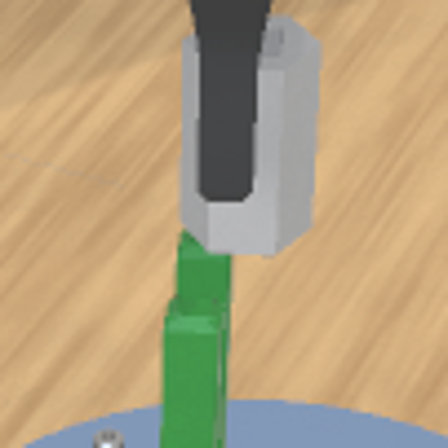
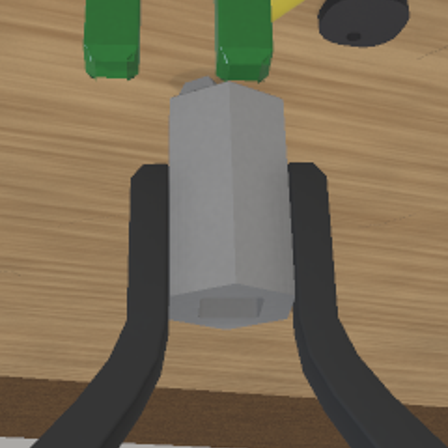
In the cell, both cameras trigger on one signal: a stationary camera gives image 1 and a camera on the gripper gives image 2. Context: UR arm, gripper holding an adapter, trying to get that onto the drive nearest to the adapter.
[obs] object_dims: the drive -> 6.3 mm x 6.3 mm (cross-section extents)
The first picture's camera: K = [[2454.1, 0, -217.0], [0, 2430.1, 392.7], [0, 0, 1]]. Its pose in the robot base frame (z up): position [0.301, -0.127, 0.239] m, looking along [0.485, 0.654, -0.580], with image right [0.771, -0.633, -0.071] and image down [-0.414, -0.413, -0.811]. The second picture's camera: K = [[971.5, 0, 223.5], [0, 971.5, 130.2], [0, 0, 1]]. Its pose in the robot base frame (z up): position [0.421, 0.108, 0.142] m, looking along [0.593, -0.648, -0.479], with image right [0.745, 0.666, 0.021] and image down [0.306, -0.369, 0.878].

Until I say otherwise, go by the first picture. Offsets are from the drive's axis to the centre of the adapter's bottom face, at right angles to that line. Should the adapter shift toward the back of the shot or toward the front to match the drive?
Toward the back
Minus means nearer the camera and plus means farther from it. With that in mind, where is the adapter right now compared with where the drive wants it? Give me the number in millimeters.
-2.3 mm
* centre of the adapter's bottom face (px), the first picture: (245, 226)
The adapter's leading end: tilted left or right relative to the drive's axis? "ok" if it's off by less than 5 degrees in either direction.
ok
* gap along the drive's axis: 2.8 mm
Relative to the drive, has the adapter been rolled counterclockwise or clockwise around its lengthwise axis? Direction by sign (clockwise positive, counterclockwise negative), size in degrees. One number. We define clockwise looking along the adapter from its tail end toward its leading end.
-0.5
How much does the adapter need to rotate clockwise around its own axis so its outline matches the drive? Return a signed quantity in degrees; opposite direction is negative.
0.5
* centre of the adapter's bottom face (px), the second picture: (224, 113)
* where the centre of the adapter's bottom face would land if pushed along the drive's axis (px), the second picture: (224, 92)
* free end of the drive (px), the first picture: (206, 235)
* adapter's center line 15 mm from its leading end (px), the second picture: (228, 229)
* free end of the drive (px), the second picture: (244, 72)
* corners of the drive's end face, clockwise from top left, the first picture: (185, 222), (229, 225), (226, 248), (181, 245)
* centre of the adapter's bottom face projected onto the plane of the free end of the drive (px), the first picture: (244, 247)
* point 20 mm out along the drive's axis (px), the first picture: (211, 87)
